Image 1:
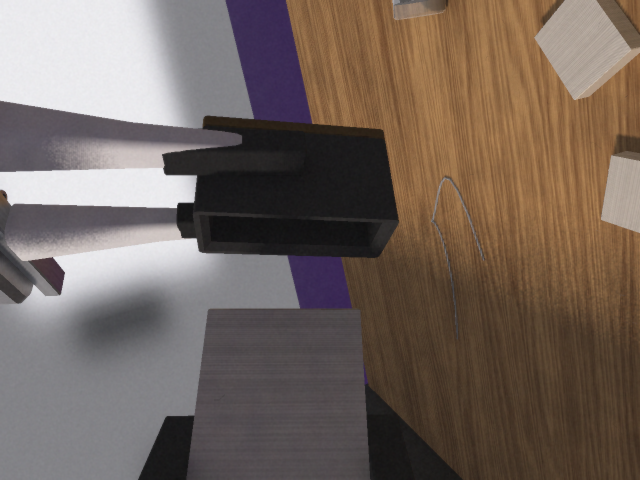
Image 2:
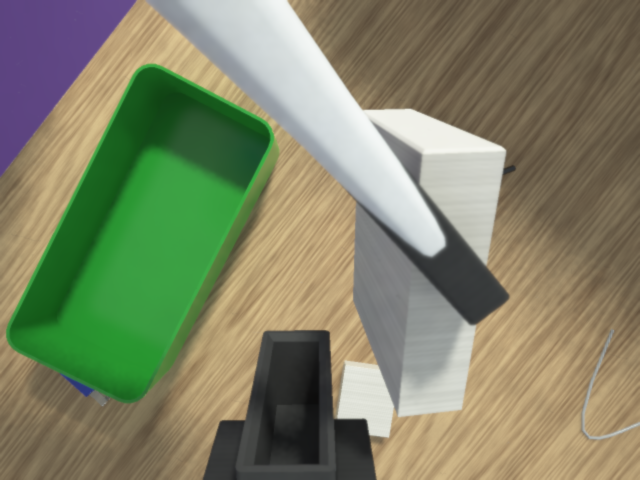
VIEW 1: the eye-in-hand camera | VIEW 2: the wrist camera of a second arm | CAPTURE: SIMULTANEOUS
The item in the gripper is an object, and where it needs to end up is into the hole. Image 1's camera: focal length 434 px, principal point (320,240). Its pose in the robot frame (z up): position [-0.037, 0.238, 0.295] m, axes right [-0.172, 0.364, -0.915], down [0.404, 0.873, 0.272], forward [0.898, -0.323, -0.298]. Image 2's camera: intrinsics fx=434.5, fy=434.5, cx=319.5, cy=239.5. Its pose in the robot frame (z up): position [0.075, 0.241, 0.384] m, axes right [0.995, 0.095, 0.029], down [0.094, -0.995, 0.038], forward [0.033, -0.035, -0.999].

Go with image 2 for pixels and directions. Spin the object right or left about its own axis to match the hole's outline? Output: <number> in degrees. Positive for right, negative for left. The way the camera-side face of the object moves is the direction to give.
-7.6
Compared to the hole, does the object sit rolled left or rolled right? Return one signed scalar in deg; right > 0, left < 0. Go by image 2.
7.6
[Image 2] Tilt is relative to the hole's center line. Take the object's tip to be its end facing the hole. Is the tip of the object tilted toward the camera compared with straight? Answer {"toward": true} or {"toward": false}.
{"toward": false}
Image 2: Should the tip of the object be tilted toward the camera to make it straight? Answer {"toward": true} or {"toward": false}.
{"toward": true}
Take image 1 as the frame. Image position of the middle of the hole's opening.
(295,237)
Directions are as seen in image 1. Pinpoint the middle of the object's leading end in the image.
(285,316)
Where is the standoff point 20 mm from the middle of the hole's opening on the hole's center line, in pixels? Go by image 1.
(297,303)
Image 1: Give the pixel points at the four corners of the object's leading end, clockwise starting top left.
(210,308), (358,308), (354,322), (217,322)
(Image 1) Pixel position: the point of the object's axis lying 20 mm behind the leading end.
(283,378)
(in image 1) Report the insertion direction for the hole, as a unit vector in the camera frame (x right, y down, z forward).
[-0.05, -0.87, 0.50]
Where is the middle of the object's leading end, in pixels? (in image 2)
(397,347)
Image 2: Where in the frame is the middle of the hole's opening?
(292,386)
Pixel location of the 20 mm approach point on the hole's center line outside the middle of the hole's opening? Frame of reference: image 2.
(289,324)
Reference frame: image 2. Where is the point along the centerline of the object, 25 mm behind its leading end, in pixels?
(404,263)
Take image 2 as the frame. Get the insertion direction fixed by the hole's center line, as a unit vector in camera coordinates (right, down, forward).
[0.01, 0.93, 0.37]
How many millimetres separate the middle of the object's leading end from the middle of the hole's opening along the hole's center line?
13.1 mm
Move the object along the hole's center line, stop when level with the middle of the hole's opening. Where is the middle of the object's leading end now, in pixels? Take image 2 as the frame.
(394,386)
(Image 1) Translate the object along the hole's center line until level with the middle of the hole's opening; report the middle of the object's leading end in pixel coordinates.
(284,279)
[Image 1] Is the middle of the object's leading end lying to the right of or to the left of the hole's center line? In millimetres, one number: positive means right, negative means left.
-3.7
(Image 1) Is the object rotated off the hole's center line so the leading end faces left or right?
right
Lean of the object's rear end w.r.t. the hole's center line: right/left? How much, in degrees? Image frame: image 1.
2.5° left
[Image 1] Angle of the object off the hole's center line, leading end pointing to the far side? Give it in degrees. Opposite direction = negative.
0.2
